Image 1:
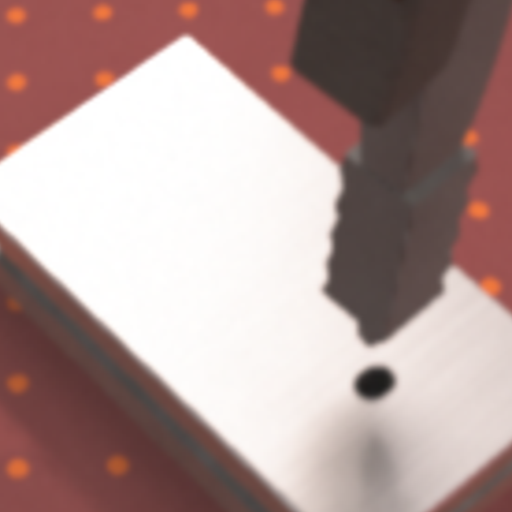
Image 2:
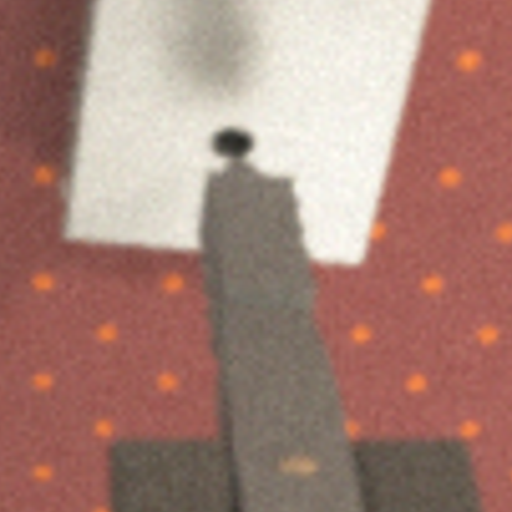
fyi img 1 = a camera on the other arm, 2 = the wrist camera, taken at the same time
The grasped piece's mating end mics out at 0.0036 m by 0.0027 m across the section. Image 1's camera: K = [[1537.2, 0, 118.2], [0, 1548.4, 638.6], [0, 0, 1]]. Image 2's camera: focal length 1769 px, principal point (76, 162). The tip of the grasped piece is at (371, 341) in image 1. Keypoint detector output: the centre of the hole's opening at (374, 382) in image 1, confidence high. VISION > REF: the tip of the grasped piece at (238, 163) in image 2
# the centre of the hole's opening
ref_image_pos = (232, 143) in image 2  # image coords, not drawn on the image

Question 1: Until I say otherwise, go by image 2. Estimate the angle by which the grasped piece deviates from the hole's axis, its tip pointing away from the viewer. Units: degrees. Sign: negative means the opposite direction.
1
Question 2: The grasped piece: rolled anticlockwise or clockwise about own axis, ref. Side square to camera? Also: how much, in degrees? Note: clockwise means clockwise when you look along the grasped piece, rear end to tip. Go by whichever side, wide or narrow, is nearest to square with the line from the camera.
Hard to tell from this view: somewhere between 42° clockwise and 4° clockwise. I'd look again from closer, or from another side.
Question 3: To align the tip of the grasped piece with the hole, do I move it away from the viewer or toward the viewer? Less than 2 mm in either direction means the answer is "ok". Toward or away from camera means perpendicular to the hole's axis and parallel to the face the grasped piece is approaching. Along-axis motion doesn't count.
ok
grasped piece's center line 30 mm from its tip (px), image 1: (422, 101)
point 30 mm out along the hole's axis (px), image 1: (429, 163)
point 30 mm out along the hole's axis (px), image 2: (263, 345)
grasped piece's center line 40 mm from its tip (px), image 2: (284, 460)
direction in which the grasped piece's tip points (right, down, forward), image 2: [-0.01, -0.55, 0.84]
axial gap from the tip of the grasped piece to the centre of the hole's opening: 5.3 mm
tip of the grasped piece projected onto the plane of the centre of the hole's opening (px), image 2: (233, 131)
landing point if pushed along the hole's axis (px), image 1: (364, 374)
